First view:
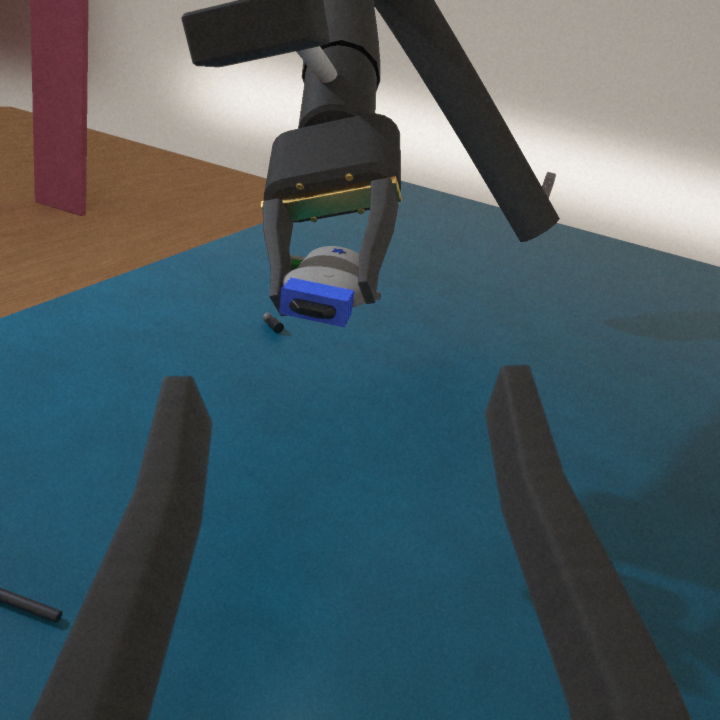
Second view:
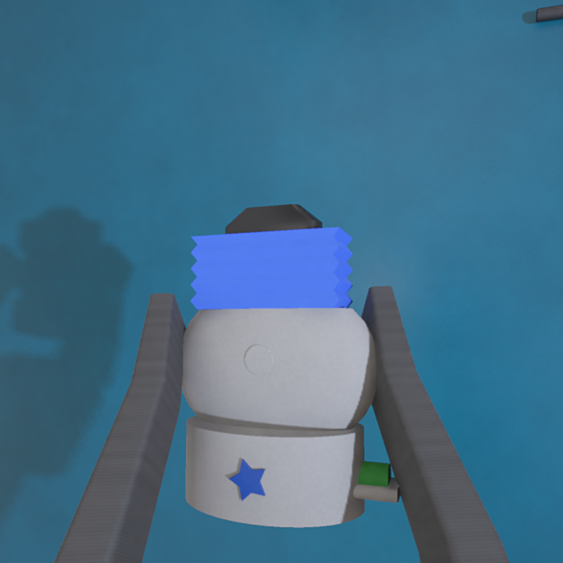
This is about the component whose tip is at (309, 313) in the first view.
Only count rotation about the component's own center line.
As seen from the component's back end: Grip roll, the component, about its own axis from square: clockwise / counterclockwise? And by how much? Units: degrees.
counterclockwise, 20°
